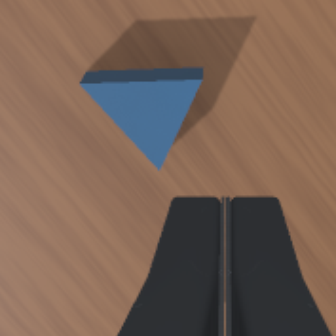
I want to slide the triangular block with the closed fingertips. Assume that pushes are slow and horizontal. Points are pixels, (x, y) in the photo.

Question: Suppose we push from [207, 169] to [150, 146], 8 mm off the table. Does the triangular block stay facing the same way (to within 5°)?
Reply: No.
